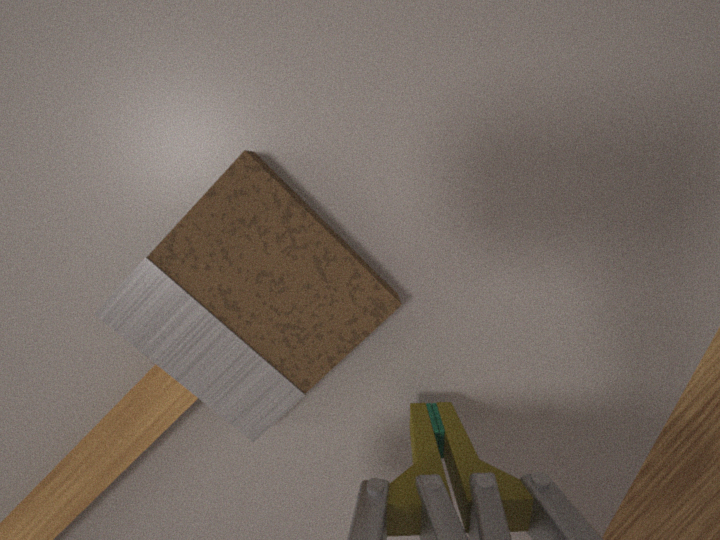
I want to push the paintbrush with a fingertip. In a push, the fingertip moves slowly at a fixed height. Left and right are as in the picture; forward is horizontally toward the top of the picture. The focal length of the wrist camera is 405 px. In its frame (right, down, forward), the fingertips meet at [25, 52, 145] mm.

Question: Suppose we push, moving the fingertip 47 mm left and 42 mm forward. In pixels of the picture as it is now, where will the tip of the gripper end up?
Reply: [292, 305]

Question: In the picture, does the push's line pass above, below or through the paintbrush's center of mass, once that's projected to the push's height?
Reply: Above it

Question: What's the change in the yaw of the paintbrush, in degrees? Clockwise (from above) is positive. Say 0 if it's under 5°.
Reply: -15

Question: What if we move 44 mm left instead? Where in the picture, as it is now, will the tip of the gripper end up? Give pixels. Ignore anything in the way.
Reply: [307, 417]
